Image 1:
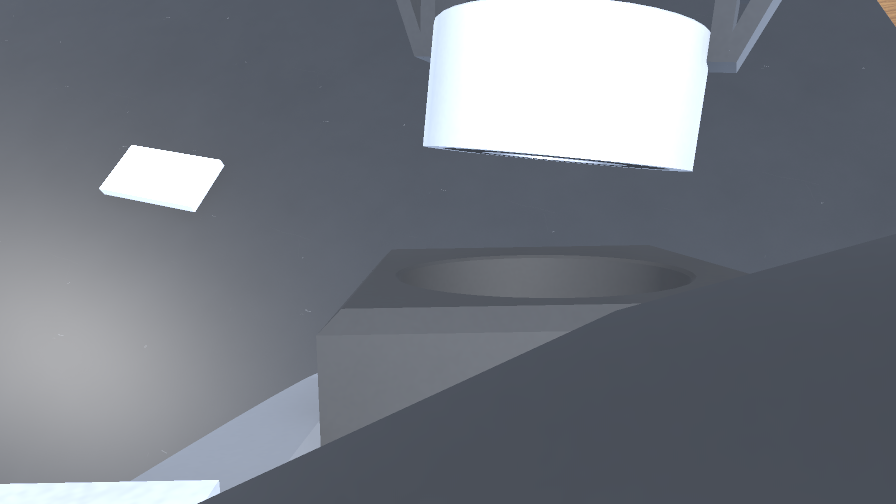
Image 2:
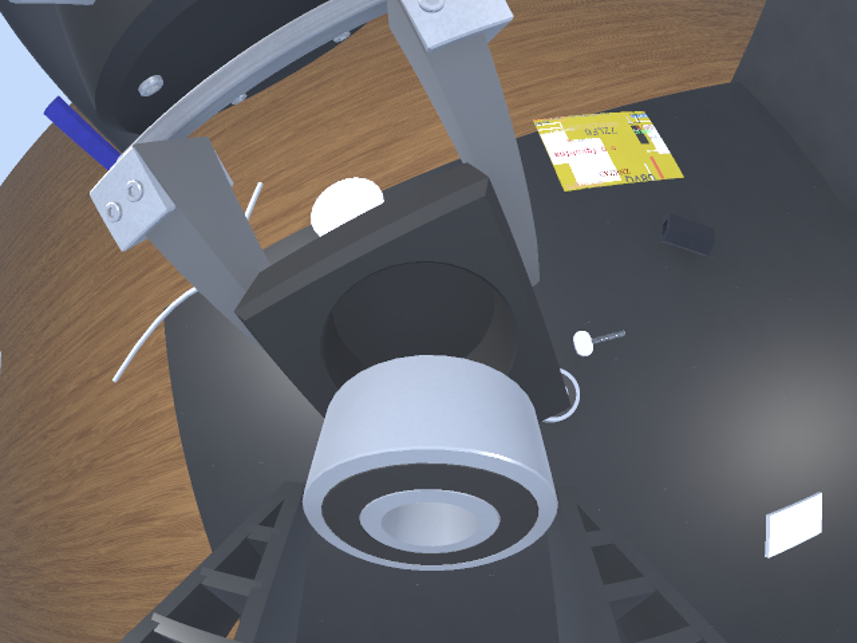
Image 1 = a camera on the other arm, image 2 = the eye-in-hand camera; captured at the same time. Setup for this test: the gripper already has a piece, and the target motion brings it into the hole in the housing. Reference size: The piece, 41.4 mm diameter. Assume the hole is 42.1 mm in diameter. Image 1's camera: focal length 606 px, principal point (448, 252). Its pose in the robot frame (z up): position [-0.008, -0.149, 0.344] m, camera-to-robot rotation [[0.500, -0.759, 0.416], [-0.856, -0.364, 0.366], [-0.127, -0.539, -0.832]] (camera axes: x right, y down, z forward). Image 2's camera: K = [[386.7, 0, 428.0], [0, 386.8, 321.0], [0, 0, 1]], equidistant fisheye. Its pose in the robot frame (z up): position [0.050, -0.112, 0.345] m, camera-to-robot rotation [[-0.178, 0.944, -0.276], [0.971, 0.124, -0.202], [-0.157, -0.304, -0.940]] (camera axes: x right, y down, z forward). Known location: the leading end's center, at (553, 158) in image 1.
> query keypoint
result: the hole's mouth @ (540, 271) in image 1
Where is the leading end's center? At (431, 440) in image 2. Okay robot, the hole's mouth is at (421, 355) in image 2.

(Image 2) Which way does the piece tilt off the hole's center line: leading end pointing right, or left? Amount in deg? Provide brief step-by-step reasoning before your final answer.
Leading end at (431, 440)
10 mm back along its center line: (430, 482)
If it were straight, that would be at (437, 481)
The difference has a component of 6.8 px left
At about 5.7 px/mm, that's 6.8 / 5.7 = 1.2 mm
Its rear end leans asin(1.2 / 10) = 7° that way, so its leading end points right
So: Right, 7 deg
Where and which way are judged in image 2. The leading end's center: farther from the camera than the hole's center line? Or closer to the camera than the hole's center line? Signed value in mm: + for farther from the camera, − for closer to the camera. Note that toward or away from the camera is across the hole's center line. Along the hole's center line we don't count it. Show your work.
Image 2: leading end at (431, 440), hole at (421, 355)
Image 1: leading end at (553, 158), hole at (540, 271)
Let g be the gap along the axis, d the offset away from image 2's camera, and s the offset to the right in image 2
s ≈ -0.5 mm
In image 2 it looks 16.7 mm out along the axis: 0.59 g + 0.81 d = 16.7
In image 1 it looks 17.8 mm out along the axis: 0.99 g + 0.14 d + 0.03 s = 17.8
Solving: g = 16.8 mm, d = 8.4 mm
So: +8.4
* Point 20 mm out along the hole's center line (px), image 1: (540, 135)
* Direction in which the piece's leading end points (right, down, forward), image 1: [-0.10, 0.98, 0.15]
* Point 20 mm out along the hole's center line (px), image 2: (431, 422)
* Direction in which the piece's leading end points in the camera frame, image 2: [0.02, -0.53, 0.85]
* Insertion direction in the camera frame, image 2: [-0.10, -0.51, 0.85]
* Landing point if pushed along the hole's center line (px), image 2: (423, 384)
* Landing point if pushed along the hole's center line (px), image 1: (552, 264)
